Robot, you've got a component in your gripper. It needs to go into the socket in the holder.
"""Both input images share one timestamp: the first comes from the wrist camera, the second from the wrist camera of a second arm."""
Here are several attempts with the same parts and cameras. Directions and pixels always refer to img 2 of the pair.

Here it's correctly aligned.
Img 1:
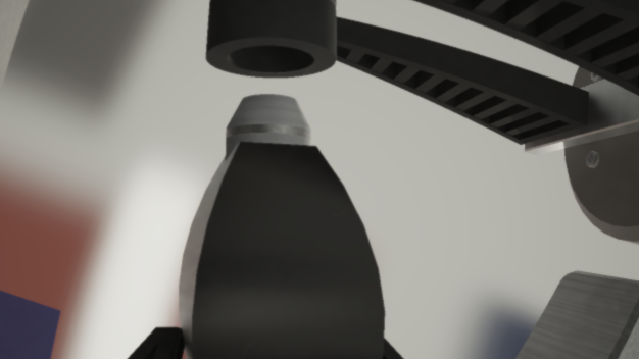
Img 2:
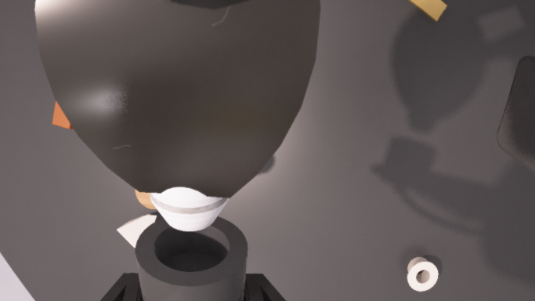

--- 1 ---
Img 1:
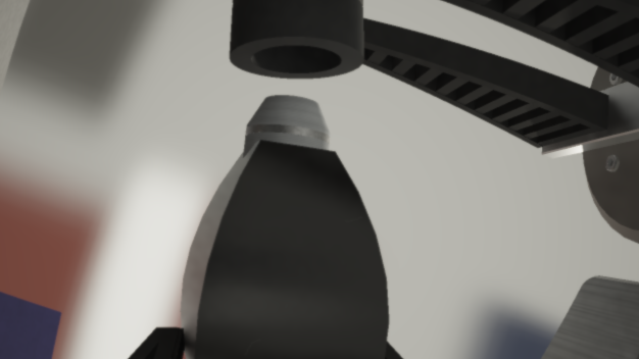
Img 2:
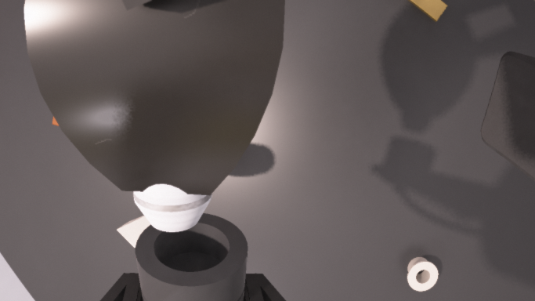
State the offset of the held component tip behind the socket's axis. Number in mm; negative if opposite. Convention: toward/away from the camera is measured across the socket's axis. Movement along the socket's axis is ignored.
+0.4
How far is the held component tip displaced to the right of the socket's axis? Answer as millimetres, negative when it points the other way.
-3.7
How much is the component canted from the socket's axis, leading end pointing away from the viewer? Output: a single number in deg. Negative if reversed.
-5
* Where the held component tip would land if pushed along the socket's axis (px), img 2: (175, 244)

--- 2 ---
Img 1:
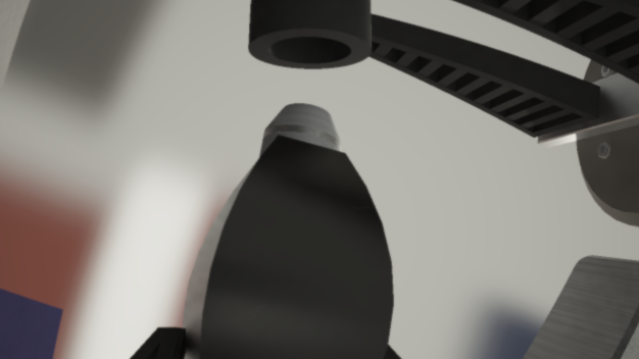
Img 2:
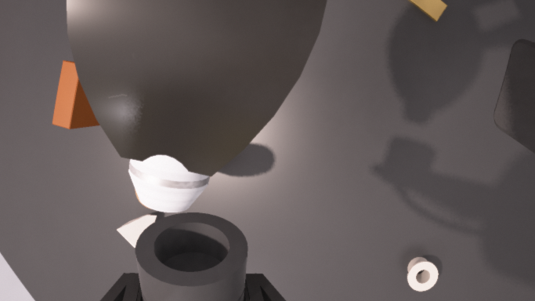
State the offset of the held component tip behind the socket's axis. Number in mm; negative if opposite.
-0.1
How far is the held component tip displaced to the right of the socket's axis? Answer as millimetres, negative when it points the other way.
-5.5
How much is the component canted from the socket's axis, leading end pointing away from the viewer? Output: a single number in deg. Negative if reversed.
-10
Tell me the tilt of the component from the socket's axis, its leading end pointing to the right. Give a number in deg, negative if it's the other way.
-12
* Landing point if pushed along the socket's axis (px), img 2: (168, 246)

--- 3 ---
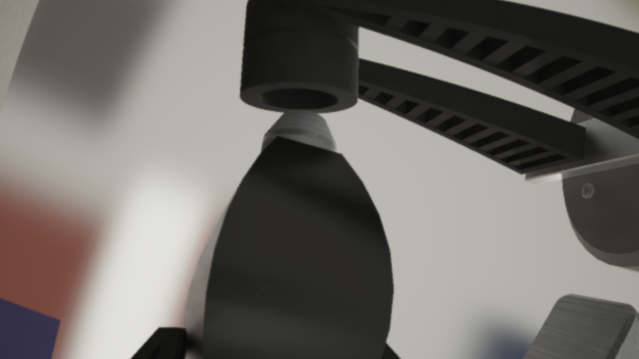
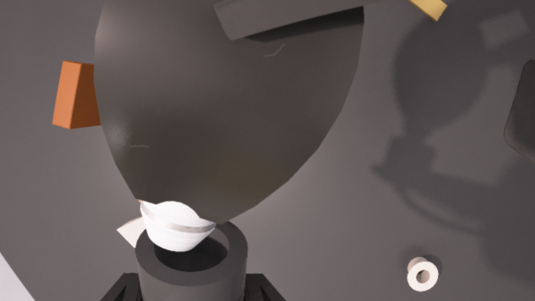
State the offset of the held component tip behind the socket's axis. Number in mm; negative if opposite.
-1.7
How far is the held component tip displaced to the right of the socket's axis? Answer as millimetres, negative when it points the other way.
-4.4
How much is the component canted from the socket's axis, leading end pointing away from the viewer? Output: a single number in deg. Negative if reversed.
-8
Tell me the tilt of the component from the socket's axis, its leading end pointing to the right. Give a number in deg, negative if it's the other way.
-17
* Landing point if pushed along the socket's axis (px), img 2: (173, 251)

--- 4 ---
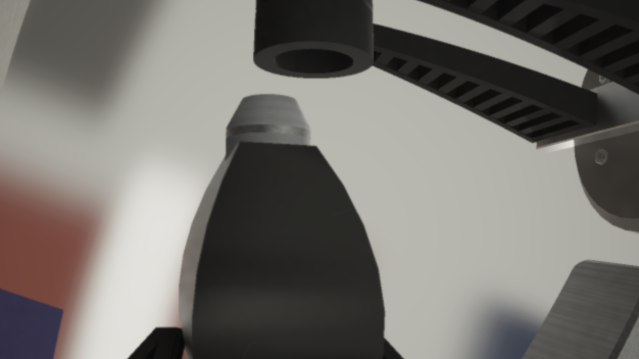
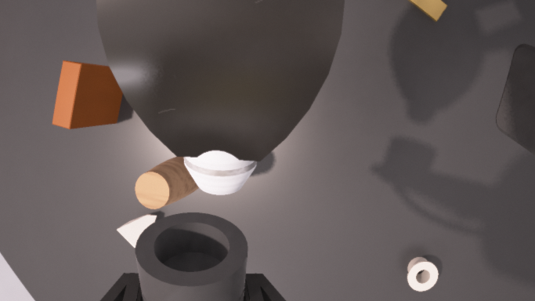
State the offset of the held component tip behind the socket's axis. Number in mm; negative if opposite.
+10.2
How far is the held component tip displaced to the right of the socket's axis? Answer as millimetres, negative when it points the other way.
+6.8
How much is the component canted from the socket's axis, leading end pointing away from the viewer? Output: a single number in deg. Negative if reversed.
0
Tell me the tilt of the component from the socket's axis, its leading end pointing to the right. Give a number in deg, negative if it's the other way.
0
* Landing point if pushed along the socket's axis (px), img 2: (219, 219)
